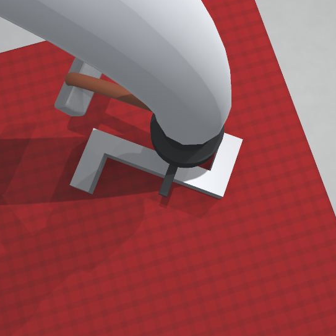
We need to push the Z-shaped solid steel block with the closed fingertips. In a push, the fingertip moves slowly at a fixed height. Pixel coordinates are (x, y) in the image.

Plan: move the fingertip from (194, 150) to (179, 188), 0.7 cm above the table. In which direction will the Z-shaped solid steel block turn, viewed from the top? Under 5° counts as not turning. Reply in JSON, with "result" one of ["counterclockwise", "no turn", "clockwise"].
{"result": "clockwise"}
